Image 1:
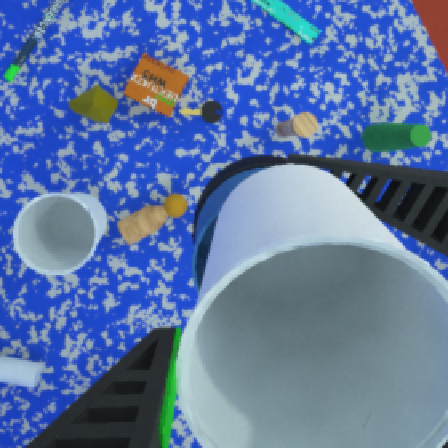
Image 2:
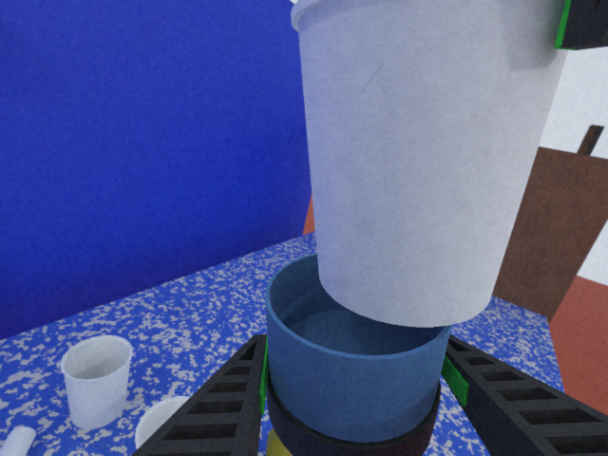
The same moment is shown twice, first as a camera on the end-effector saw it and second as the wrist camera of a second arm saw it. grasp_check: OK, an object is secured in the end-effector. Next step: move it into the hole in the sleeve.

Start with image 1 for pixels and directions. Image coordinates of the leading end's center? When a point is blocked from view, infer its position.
(290, 237)
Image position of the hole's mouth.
(273, 267)
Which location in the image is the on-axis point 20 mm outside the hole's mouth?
(279, 294)
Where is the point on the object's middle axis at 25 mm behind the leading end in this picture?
(299, 271)
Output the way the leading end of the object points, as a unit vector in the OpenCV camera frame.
[-0.02, -0.26, 0.97]
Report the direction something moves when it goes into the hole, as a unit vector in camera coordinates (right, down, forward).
[-0.04, -0.23, 0.97]
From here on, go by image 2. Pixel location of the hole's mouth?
(354, 290)
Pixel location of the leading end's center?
(398, 273)
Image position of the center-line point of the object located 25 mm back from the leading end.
(405, 198)
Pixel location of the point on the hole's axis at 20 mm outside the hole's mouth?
(358, 233)
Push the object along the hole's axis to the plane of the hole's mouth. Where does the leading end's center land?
(396, 287)
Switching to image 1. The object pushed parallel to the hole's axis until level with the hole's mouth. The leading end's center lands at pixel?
(288, 231)
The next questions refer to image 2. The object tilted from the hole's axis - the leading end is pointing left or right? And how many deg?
2 degrees right
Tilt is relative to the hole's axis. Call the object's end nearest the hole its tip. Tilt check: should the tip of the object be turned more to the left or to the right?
left
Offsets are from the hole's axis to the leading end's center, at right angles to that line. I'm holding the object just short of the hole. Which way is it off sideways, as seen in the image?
Right.
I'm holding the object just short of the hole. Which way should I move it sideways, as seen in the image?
Left.
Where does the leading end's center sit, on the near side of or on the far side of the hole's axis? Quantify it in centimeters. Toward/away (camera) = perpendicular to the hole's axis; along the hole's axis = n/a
0.56 cm to the far side
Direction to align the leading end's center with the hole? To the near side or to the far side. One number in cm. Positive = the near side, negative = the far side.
0.56
